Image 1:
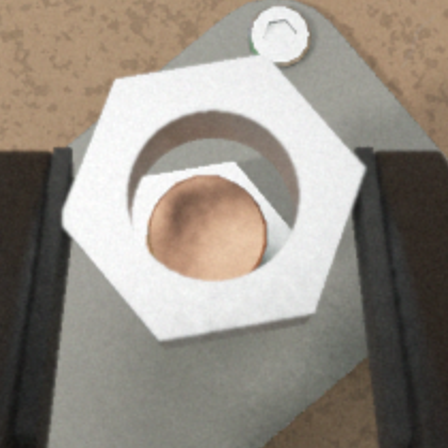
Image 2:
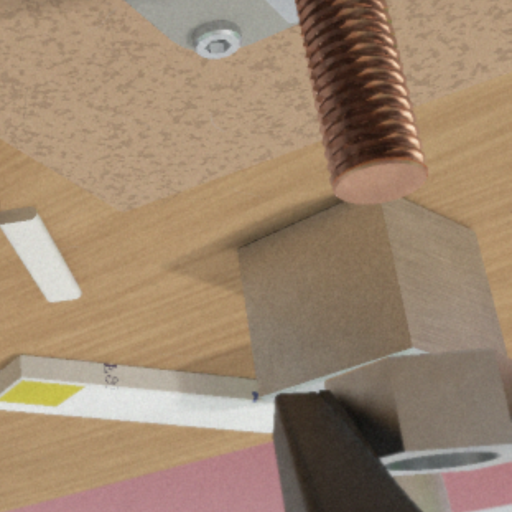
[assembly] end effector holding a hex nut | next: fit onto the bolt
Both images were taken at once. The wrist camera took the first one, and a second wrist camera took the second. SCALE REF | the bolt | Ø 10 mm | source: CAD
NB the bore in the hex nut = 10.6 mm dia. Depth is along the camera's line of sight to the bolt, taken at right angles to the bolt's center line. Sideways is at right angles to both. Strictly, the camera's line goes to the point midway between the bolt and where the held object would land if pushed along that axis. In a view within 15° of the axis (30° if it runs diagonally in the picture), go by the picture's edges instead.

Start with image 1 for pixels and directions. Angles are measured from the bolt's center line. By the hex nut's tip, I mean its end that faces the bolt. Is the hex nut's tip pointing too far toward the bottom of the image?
Yes
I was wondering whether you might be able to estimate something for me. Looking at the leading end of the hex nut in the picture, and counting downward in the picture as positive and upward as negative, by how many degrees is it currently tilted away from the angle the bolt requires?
+5.2°
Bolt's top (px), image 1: (207,234)
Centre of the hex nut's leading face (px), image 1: (213,216)
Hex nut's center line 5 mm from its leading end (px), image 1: (213,204)
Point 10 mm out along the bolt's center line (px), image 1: (209,226)
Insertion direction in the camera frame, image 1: [-0.02, 0.11, 0.99]
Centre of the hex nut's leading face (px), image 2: (421,371)
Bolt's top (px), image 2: (380,184)
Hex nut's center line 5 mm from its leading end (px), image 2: (432,423)
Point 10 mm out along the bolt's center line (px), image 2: (400,272)
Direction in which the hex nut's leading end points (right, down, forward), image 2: [-0.05, -0.92, 0.39]
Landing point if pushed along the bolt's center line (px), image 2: (380,184)
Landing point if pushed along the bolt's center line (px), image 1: (207,234)
